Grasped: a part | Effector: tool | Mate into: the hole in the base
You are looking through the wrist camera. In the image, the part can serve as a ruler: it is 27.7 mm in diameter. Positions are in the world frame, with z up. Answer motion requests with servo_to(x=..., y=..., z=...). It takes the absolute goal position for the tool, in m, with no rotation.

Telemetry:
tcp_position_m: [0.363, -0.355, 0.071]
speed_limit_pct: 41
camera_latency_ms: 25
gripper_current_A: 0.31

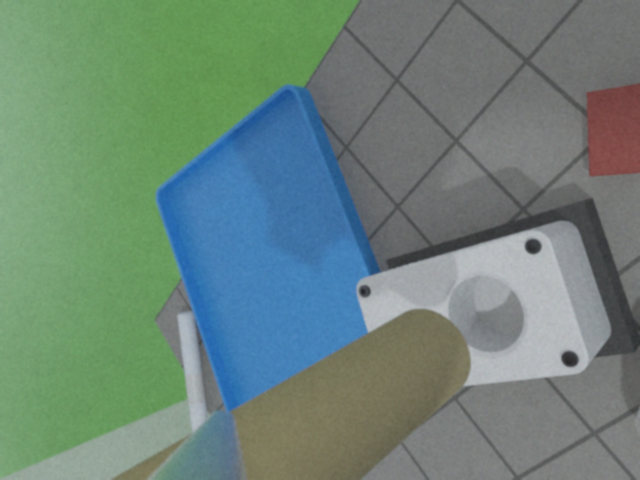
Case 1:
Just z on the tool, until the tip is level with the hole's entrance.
servo_to(x=0.363, y=-0.355, z=0.029)
